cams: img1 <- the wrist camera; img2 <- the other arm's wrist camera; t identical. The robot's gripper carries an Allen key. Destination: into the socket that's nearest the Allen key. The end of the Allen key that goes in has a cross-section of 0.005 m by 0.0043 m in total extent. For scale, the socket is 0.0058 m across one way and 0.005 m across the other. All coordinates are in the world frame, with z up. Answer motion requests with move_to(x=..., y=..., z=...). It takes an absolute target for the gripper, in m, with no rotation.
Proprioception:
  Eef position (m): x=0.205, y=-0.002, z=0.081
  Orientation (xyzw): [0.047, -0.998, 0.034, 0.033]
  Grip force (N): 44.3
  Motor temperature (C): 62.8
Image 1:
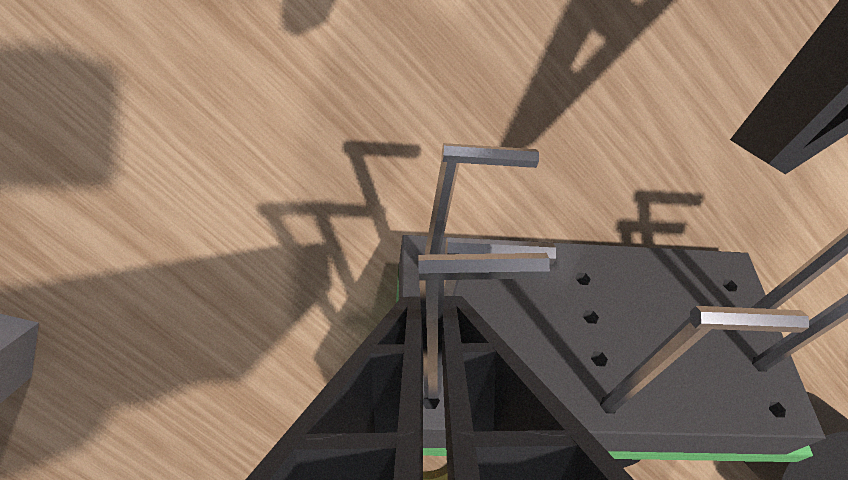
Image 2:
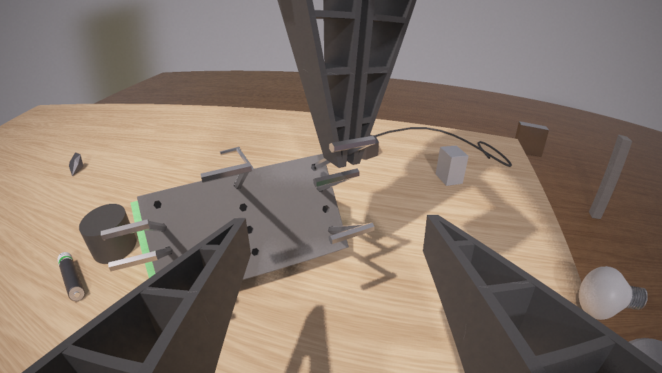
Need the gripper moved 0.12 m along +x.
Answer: move_to(x=0.325, y=-0.002, z=0.081)
